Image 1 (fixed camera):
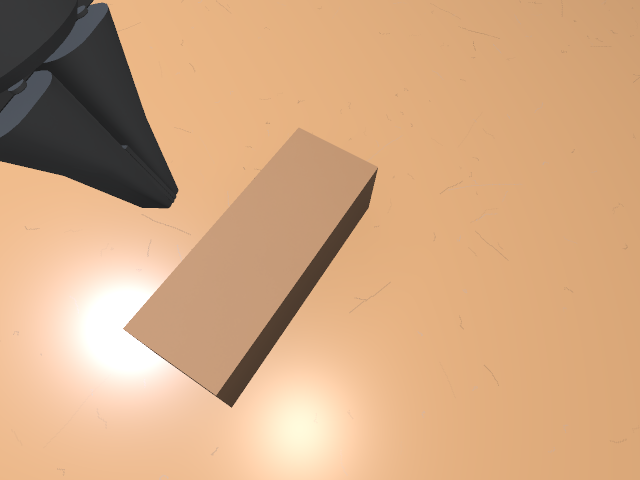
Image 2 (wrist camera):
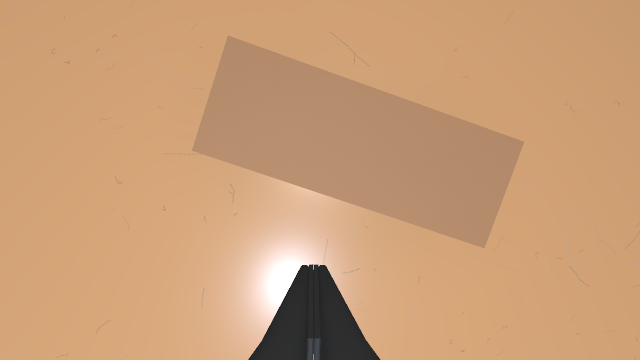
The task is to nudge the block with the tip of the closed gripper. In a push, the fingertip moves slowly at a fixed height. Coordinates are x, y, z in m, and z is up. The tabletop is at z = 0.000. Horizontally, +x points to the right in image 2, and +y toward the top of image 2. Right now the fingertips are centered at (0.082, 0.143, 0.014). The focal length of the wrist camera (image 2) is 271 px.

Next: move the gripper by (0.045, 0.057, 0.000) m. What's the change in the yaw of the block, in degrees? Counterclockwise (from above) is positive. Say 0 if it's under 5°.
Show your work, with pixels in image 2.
The push goes from (313, 279) to (419, 146).
In image 2, it goes mostly up.
The center of mass is at (354, 148).
The push's line passes right of the center of mass.
Pushing up, right of the center of mass, turns it counterclockwise.
Answer: 35
